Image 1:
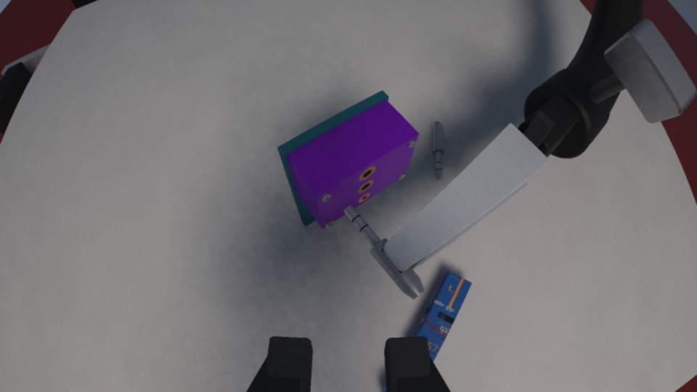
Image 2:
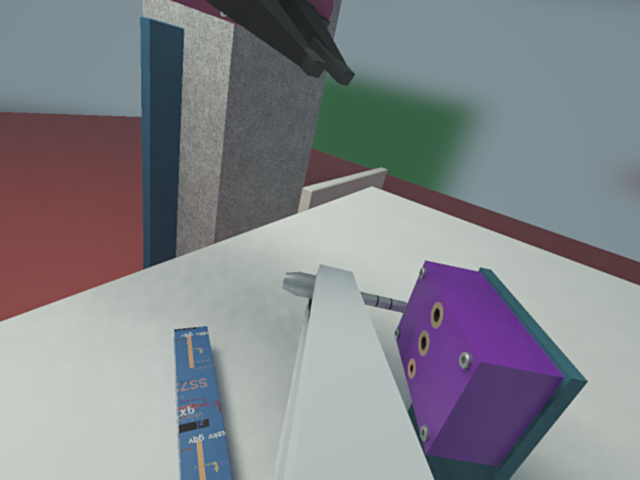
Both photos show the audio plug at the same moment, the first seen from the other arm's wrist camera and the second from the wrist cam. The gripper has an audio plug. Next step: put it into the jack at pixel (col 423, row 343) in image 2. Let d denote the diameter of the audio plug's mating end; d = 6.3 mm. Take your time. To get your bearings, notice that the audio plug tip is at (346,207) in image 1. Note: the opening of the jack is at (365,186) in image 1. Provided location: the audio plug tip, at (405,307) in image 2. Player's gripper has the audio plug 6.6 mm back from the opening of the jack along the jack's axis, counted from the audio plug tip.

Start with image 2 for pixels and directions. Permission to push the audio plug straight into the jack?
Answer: Not yet. Swing the audio plug's back end 3° further from the camera, pivoting on its tip. Move the audio plug 15.7 mm toward the bottom of the picture and 12.4 mm nearer to the camera. Then guide it straight in.
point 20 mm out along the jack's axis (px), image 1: (384,210)
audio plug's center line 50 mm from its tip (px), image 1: (400,272)
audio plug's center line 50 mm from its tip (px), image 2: (315,287)
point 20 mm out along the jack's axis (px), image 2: (384,335)
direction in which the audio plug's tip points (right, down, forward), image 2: [0.97, 0.23, 0.12]
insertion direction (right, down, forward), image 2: [0.98, 0.21, 0.07]
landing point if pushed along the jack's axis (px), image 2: (417,310)
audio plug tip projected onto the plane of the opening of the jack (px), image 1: (340,199)
